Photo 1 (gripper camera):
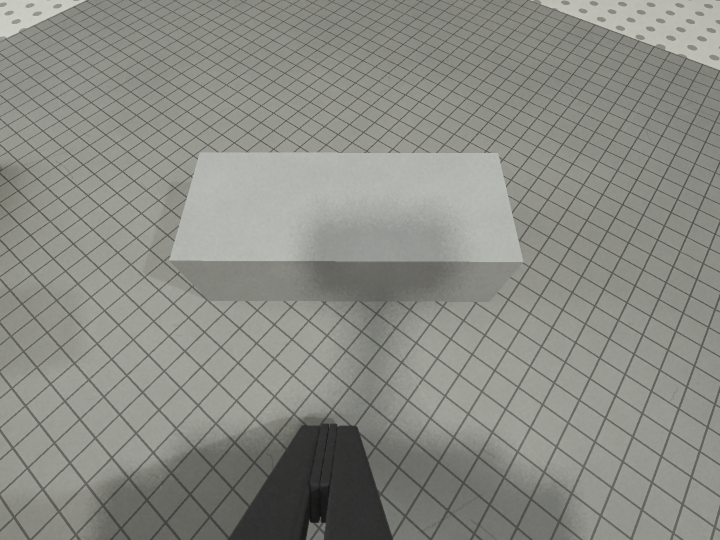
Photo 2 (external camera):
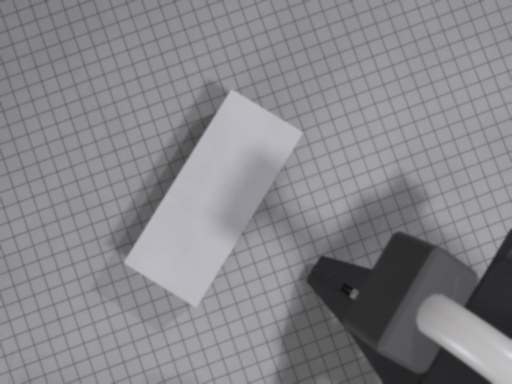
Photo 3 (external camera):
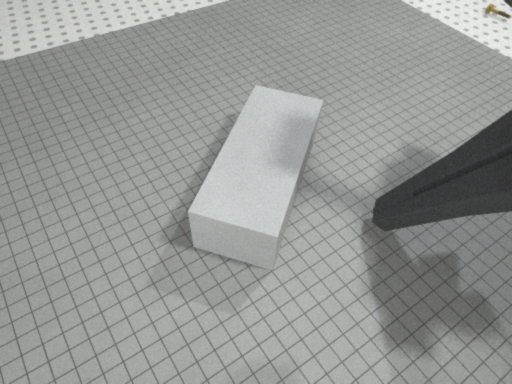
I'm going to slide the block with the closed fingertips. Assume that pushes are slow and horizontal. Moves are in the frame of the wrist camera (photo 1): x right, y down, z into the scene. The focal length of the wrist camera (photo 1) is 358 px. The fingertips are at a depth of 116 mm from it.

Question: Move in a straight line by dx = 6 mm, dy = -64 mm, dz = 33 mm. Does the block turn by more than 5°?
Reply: No.
